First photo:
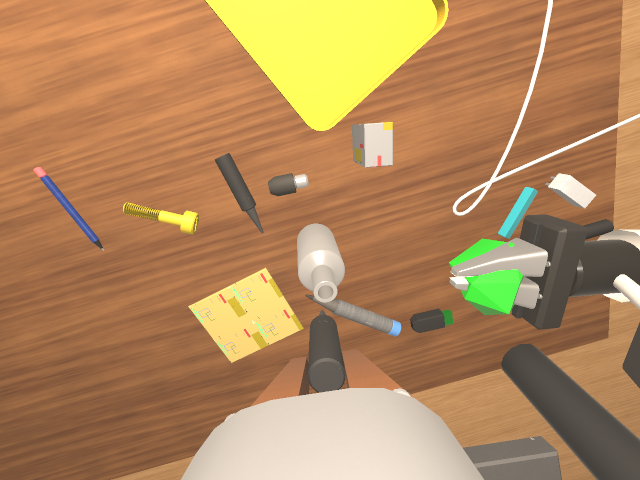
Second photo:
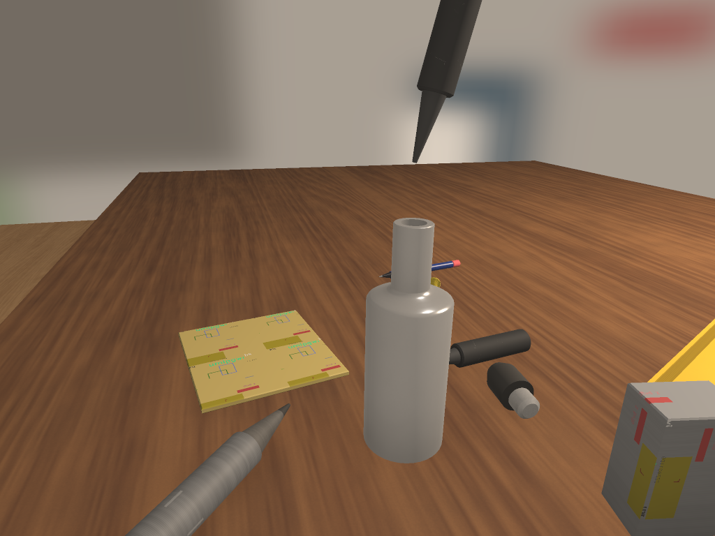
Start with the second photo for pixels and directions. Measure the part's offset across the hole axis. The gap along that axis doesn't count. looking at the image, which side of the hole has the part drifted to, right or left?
left

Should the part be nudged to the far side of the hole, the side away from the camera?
No

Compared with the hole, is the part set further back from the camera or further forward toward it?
Further back

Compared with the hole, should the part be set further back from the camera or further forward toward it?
Further forward

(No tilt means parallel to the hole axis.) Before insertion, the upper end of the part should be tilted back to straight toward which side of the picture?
Left

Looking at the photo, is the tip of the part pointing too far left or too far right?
It's pointing too far left.

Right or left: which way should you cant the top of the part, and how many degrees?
Left, 13.4 degrees

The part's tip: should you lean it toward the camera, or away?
away

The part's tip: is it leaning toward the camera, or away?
toward
